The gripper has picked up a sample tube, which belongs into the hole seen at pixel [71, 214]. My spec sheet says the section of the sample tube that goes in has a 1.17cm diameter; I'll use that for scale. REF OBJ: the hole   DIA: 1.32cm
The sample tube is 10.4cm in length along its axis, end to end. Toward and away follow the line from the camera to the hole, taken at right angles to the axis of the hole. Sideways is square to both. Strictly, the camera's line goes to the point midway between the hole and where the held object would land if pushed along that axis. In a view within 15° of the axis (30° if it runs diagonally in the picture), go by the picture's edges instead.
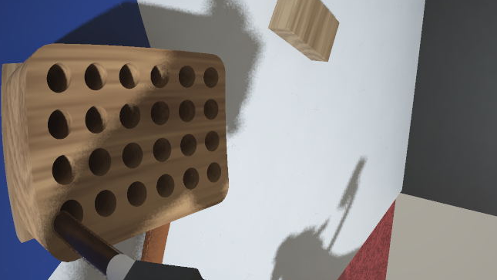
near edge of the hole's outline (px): [61, 207]
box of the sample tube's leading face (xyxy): [51, 211, 70, 233]
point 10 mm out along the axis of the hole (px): [78, 217]
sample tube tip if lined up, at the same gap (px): [73, 214]
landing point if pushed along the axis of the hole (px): [59, 221]

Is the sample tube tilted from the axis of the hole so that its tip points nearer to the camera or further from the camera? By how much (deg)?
9.9 degrees nearer

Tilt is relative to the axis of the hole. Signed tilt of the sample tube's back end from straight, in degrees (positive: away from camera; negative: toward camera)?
+9.9°

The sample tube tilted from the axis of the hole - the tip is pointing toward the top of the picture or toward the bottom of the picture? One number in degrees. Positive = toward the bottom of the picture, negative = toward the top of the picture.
-4.7

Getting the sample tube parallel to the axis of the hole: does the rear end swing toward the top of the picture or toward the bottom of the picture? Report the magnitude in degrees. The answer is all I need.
4.7 degrees up

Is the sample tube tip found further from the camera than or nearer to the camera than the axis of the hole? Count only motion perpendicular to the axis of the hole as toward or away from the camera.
nearer

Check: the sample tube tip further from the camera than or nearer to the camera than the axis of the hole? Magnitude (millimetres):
4 mm nearer
